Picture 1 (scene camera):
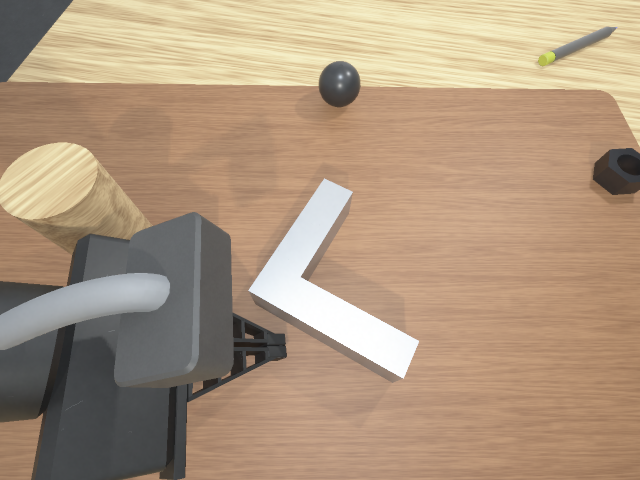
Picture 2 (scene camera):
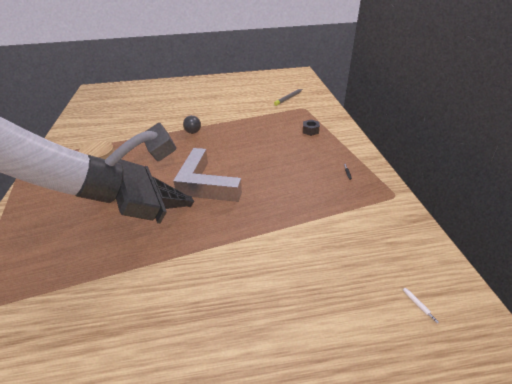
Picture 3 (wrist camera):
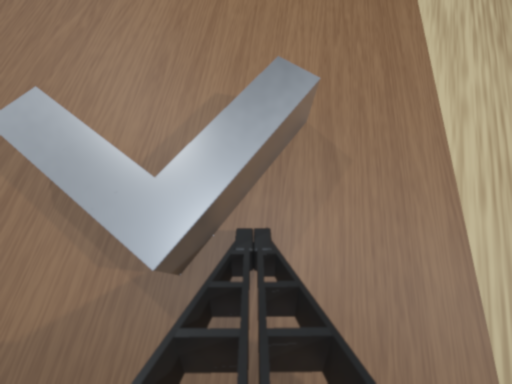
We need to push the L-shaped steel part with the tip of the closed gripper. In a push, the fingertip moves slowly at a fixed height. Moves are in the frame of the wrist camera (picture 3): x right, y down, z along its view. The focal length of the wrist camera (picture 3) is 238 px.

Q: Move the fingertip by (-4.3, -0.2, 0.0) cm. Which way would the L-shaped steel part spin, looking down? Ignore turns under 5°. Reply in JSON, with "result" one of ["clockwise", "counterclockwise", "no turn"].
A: {"result": "clockwise"}

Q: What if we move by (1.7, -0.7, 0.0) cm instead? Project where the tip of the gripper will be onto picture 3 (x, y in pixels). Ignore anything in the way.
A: (285, 224)
